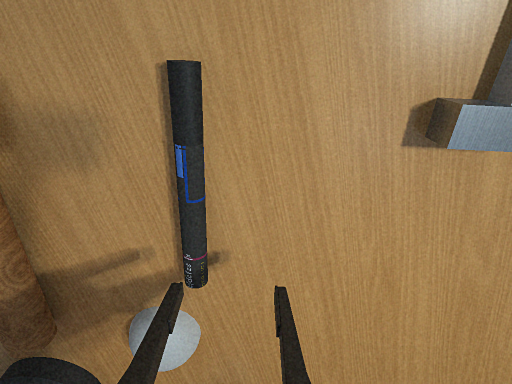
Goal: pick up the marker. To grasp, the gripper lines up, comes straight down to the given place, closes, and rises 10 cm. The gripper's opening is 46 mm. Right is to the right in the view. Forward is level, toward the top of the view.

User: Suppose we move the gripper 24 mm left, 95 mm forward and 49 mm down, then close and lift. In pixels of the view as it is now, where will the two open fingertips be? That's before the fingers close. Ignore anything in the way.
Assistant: (137, 78) and (228, 82)

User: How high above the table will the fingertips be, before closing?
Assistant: 4 mm

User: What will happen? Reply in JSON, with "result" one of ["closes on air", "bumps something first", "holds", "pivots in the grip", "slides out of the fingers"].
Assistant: {"result": "holds"}
